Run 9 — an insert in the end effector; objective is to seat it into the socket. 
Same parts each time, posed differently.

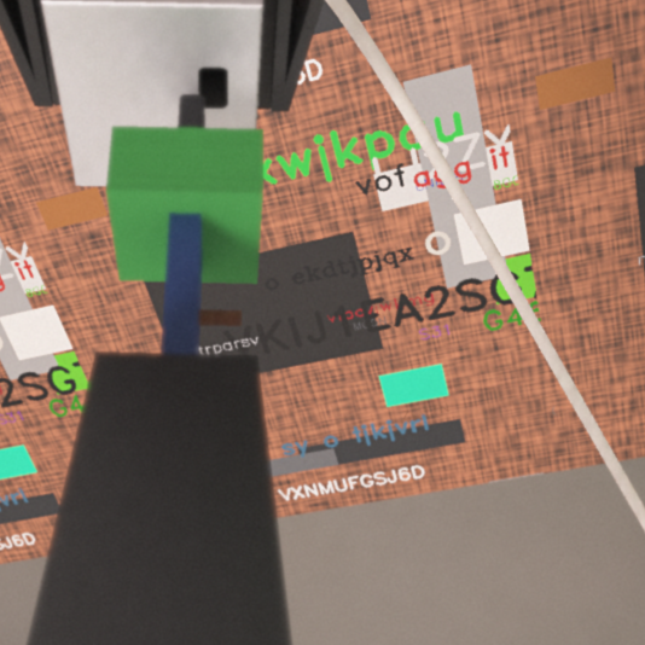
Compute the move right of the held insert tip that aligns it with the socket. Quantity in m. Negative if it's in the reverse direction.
0.0025

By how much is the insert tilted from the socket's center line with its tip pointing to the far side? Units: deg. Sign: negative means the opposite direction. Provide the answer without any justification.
0.0
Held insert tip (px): (192, 112)

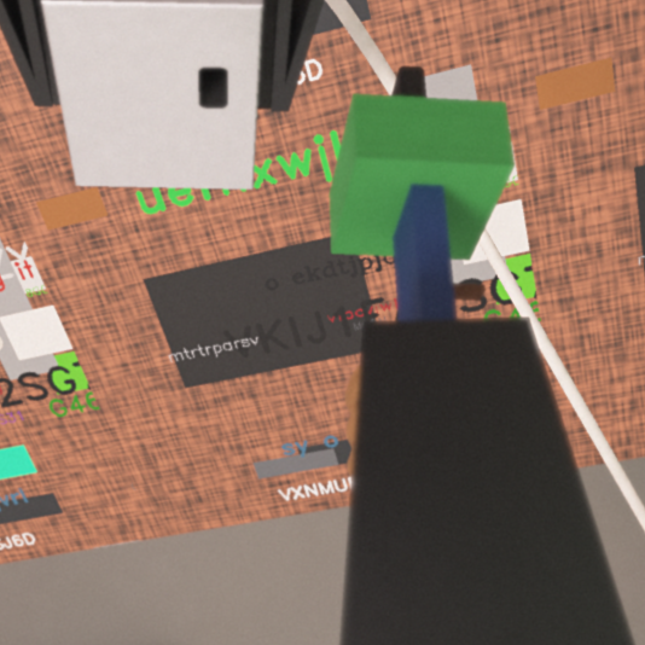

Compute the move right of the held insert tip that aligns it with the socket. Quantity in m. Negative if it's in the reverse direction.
-0.0248

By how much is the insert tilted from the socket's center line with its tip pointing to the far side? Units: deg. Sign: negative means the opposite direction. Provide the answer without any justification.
-0.1
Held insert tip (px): (406, 84)

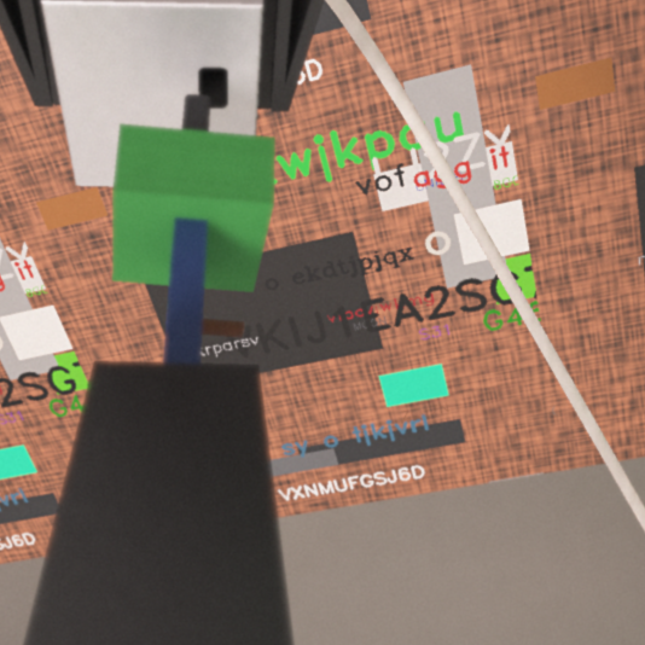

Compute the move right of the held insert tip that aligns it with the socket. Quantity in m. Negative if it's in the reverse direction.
0.0021

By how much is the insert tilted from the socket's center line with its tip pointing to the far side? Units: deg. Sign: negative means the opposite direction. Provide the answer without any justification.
-0.9
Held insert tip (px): (196, 112)

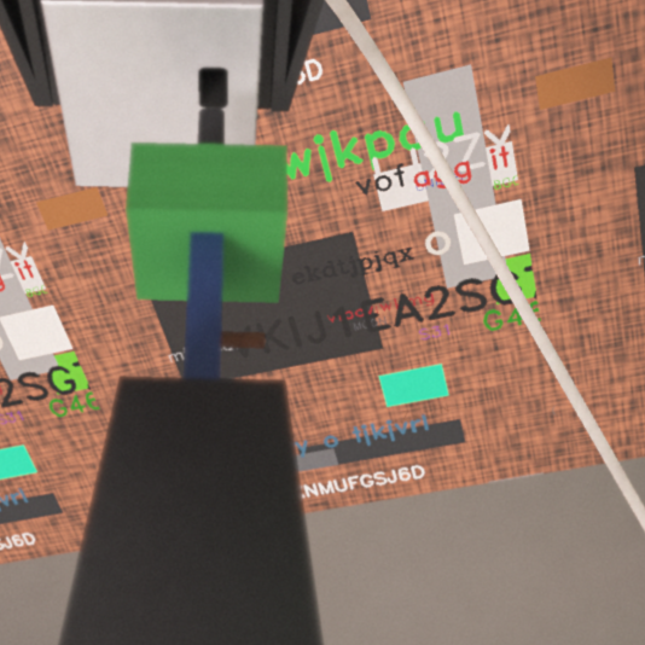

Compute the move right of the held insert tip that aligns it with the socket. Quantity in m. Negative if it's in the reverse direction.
0.0000

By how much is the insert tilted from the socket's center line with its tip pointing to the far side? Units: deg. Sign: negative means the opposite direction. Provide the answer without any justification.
0.0
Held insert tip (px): (211, 126)

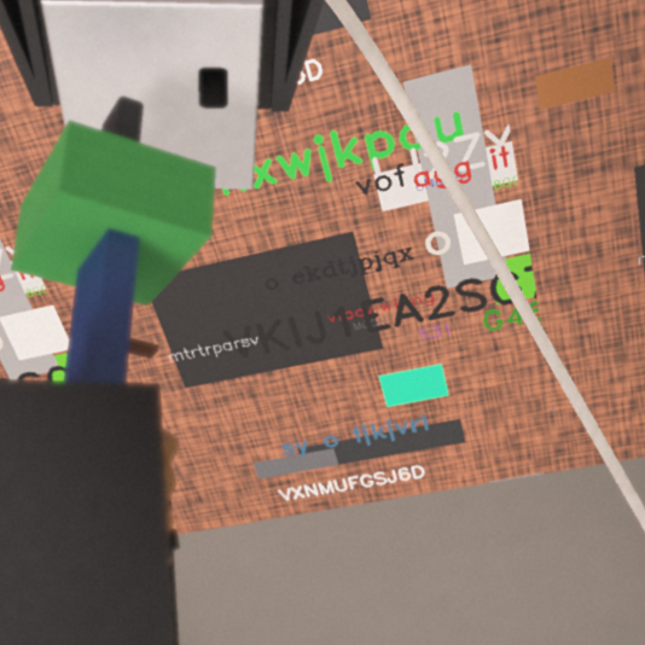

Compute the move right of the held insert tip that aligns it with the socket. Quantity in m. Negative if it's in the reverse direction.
0.0112

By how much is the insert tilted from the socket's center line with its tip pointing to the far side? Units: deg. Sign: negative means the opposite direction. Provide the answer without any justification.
-3.2
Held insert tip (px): (122, 114)

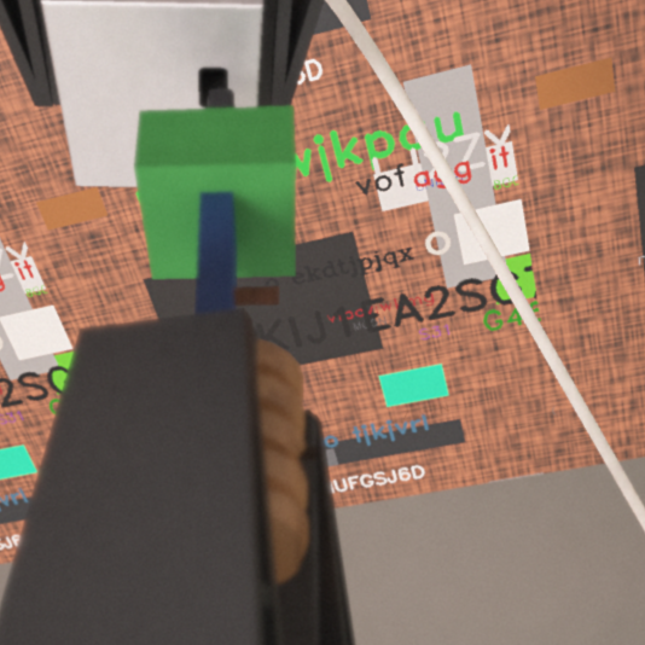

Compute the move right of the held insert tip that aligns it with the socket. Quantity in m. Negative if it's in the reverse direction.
-0.0012

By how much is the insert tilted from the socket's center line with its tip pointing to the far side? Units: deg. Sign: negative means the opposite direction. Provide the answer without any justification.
7.5
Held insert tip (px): (222, 109)

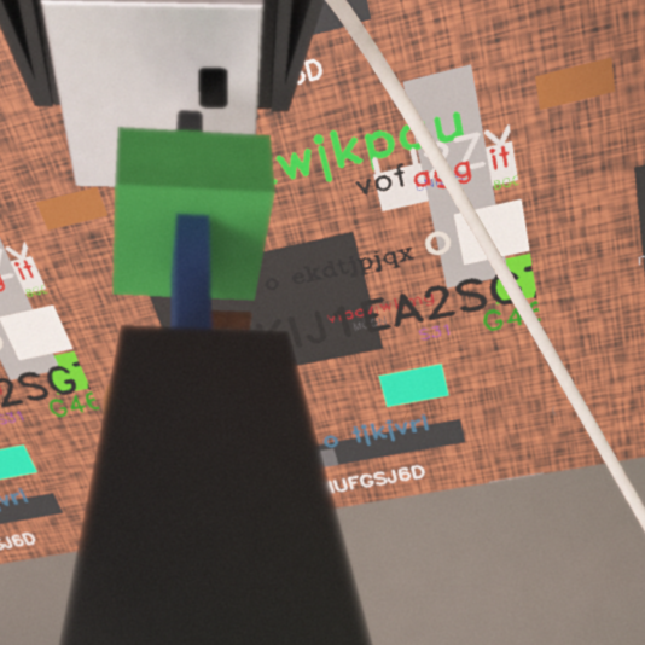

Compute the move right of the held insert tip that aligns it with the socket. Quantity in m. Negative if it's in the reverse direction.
0.0030

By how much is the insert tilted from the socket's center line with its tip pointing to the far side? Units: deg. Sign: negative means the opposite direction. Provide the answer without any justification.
7.8
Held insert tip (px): (188, 130)

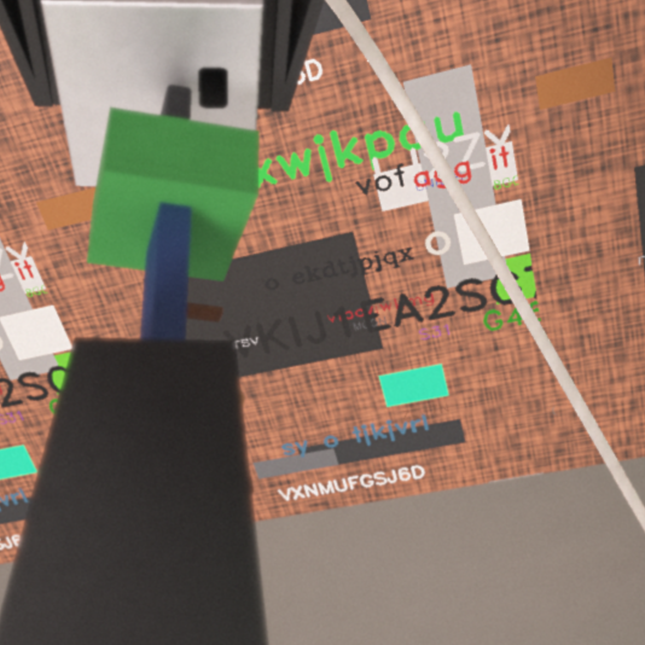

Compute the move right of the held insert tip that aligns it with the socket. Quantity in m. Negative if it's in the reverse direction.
0.0048

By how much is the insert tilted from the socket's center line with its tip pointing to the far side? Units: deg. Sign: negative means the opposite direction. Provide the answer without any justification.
0.0
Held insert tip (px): (175, 103)
